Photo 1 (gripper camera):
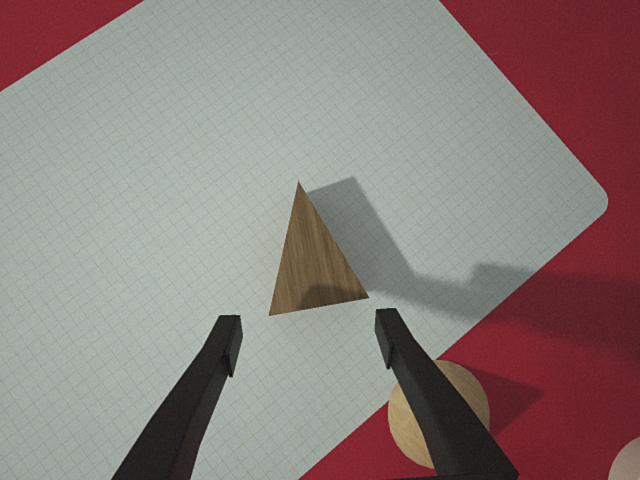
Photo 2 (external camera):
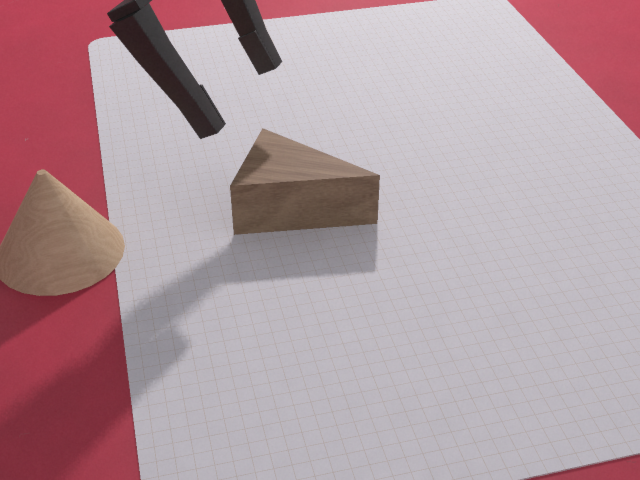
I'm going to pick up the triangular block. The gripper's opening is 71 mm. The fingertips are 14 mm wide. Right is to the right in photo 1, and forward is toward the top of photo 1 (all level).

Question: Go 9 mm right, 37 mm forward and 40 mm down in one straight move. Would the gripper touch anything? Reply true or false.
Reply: false
